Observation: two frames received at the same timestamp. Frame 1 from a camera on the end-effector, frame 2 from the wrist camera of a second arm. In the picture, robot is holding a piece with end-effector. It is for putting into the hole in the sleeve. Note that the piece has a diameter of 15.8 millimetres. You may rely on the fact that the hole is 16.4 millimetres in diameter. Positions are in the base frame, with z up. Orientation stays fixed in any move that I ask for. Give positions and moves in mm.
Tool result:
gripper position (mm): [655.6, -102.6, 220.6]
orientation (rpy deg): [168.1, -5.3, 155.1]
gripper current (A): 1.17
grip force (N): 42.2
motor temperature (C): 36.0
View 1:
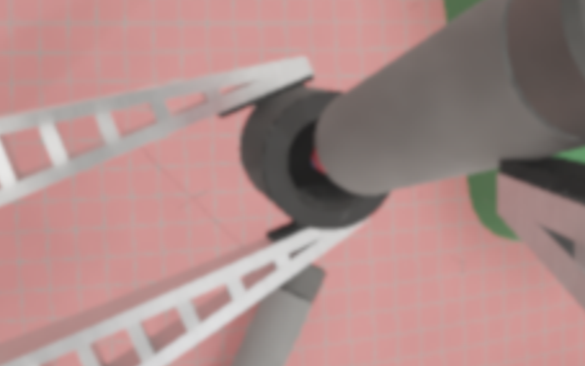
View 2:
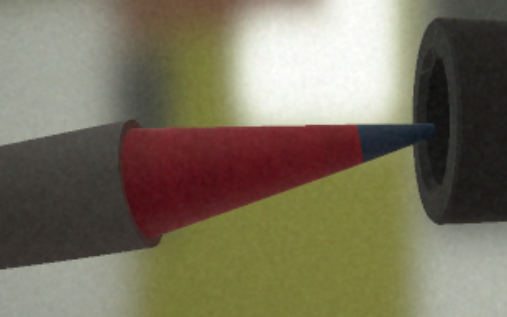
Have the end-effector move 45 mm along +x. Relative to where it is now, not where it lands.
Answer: [45.0, 0.0, 0.0]
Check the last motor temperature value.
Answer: 36.0 C
